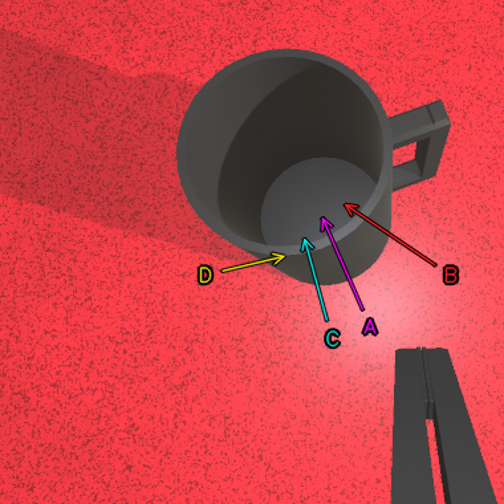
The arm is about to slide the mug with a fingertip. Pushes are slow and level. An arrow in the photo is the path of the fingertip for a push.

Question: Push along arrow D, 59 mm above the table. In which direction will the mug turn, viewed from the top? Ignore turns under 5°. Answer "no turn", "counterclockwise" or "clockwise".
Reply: counterclockwise
